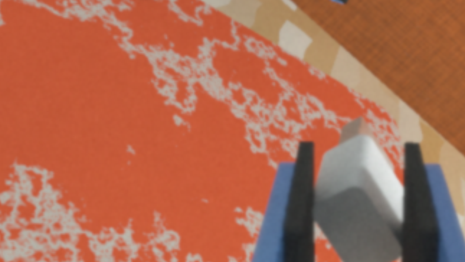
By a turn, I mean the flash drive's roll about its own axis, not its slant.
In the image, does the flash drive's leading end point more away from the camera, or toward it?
Away
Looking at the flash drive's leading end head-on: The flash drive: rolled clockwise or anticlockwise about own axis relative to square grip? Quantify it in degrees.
Clockwise, 32°
